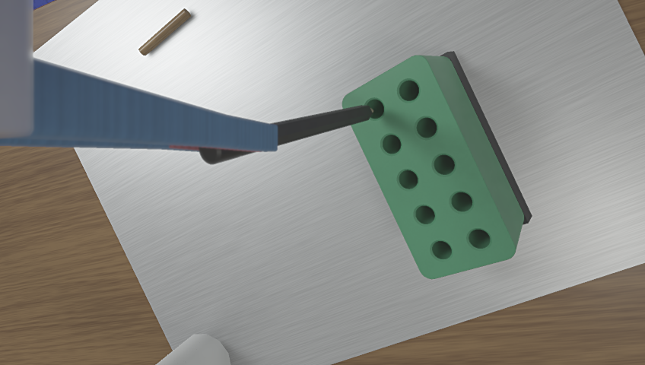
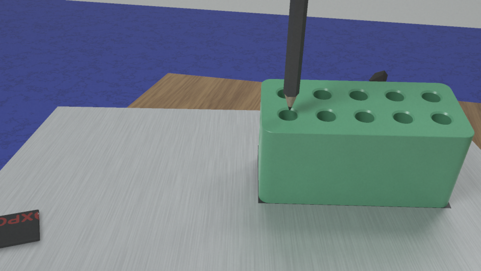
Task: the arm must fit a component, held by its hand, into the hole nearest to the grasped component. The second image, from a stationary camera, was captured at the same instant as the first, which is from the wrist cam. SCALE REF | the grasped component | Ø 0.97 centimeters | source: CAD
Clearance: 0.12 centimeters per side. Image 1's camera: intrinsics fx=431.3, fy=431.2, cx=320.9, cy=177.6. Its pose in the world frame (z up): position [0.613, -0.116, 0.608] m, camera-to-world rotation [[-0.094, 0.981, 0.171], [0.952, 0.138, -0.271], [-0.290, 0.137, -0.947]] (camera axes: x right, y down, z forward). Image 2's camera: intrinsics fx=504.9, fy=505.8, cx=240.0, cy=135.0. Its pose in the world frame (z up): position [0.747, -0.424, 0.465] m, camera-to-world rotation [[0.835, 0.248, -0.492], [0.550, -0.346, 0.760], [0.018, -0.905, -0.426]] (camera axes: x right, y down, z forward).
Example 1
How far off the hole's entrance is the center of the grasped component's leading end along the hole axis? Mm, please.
3 mm
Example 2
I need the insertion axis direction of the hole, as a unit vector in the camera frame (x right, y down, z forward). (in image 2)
[-0.01, 0.78, 0.62]
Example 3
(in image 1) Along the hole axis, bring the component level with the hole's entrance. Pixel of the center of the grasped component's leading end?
(374, 110)
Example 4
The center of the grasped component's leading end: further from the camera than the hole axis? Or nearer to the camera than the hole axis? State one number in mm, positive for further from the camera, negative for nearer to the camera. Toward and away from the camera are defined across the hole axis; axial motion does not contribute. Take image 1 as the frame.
0
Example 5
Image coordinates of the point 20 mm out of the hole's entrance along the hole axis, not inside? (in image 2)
(290, 87)
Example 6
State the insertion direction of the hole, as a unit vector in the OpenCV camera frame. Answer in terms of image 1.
[0.48, -0.23, 0.85]
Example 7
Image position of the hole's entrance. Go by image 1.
(374, 109)
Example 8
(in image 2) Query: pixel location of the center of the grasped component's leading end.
(289, 109)
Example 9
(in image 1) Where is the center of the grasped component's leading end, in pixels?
(372, 110)
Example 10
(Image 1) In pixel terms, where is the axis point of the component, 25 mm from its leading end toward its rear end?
(356, 114)
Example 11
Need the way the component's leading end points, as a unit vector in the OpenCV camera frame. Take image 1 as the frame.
[0.48, -0.22, 0.85]
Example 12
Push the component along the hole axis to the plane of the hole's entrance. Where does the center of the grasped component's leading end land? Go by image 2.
(289, 113)
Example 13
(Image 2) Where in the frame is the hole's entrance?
(288, 114)
